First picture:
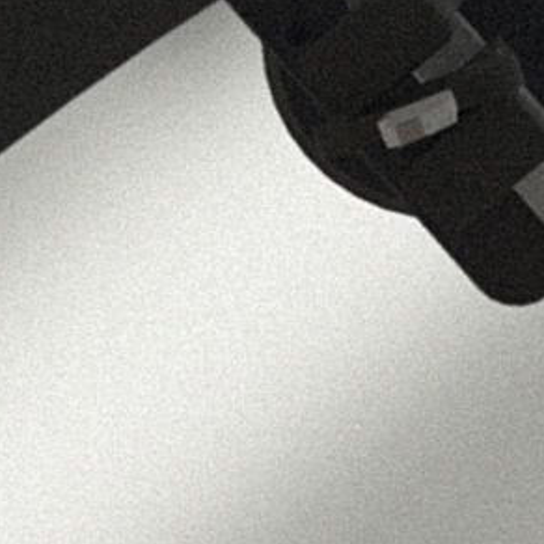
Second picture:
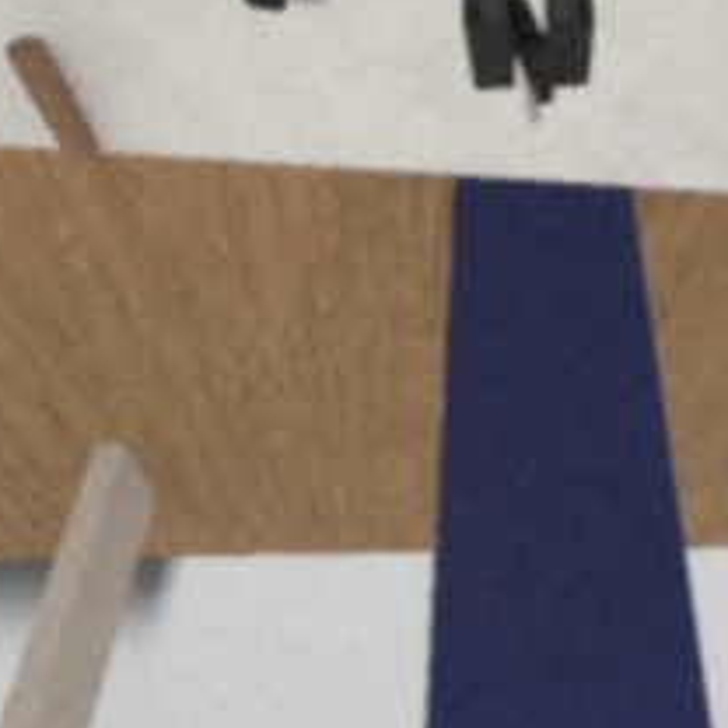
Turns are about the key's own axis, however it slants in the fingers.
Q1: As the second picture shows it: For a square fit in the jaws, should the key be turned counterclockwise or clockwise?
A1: clockwise
